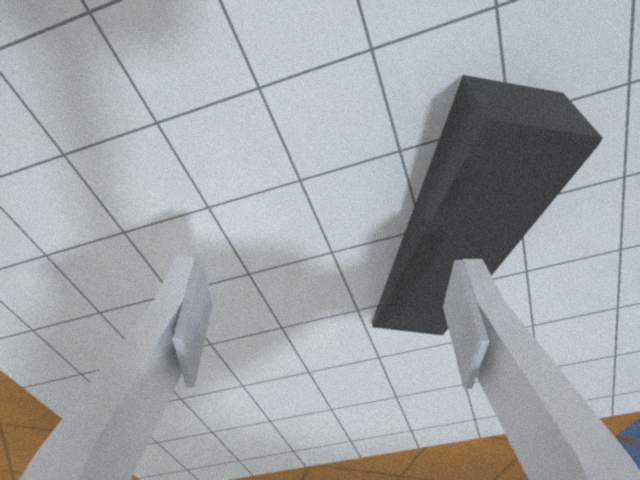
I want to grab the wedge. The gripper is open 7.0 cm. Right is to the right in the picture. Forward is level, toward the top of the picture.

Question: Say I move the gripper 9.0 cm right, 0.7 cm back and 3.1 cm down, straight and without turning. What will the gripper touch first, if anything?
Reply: The wedge

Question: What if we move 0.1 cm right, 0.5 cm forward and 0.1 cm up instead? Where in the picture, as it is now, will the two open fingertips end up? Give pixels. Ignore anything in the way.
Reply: (207, 269) and (453, 271)

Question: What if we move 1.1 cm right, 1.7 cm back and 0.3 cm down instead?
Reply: (254, 311) and (473, 313)

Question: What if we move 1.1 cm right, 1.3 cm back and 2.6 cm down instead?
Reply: (257, 255) and (459, 256)
